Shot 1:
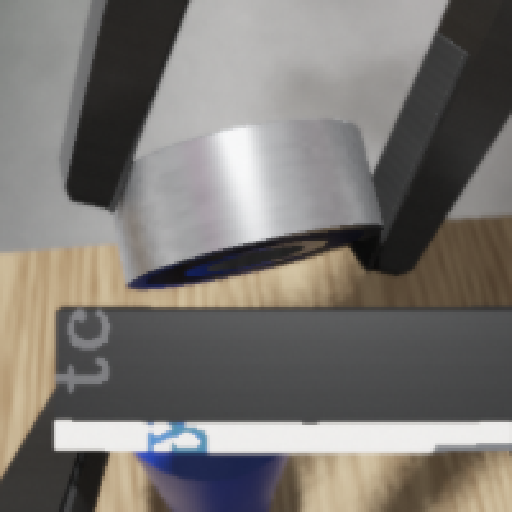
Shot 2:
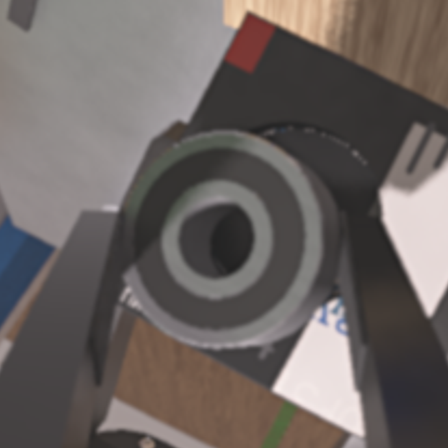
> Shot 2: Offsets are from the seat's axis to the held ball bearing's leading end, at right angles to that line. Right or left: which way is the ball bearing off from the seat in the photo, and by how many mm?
Left, 7.1 mm
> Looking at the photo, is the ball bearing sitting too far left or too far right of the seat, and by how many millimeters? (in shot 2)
Too far left, 7.1 mm
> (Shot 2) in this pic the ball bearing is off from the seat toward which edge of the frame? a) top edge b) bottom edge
b
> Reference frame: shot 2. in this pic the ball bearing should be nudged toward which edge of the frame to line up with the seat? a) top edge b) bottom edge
a
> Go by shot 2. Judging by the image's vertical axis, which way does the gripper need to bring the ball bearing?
Up
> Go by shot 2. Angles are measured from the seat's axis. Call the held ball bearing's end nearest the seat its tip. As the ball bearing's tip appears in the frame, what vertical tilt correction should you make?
Tip tilted up
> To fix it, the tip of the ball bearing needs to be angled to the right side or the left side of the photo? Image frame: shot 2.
It needs to be angled to the left side.
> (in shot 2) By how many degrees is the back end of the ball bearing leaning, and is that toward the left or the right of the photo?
11°, toward the left.
